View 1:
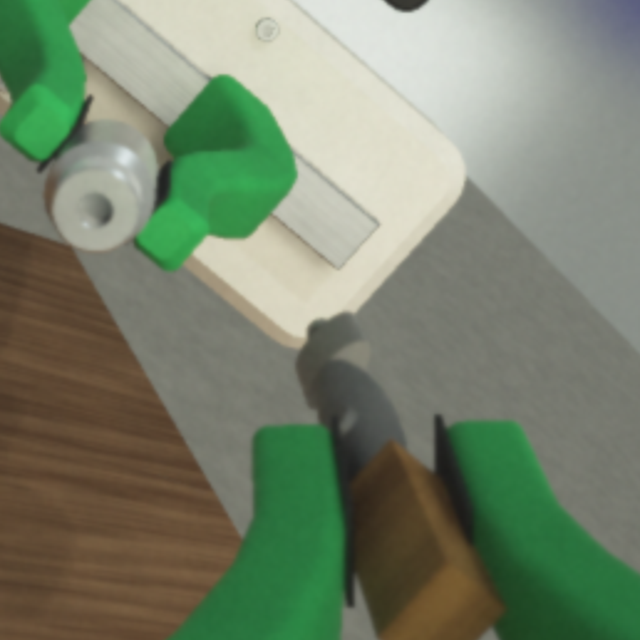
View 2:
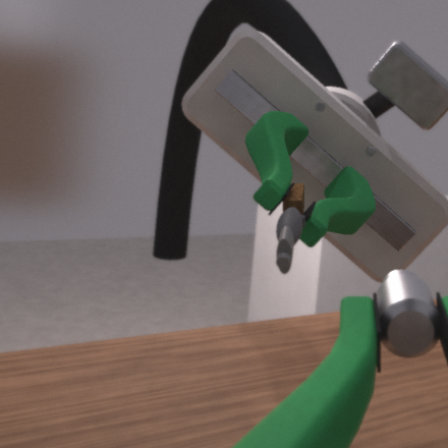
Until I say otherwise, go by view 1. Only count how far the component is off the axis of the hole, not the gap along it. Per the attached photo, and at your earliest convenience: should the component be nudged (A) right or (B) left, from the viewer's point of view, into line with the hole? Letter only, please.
B
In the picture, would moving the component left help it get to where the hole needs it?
Yes
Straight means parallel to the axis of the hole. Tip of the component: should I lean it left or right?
Right.
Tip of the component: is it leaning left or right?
Left.
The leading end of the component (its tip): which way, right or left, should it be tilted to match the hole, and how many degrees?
Right, 3°
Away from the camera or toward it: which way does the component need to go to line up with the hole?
toward
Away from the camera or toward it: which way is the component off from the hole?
away
